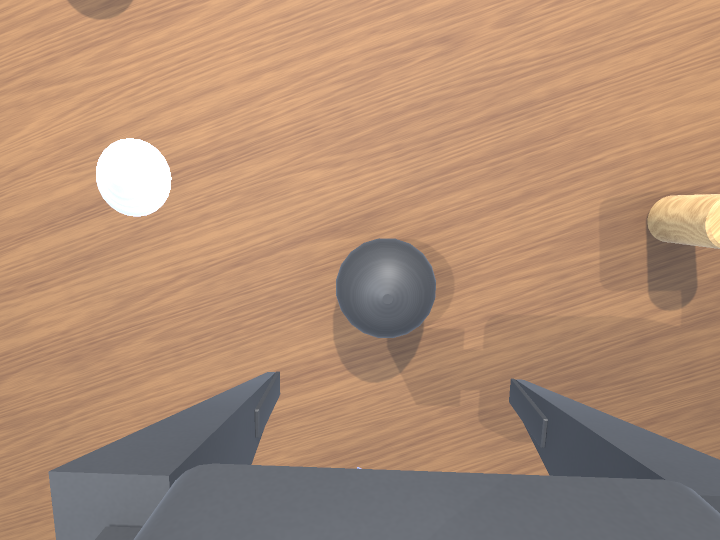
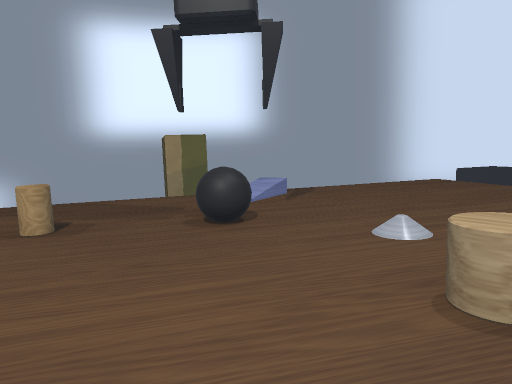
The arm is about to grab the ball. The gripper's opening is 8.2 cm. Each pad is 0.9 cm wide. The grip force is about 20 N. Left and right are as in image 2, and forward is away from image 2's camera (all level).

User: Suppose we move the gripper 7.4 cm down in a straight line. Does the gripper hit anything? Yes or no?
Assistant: No
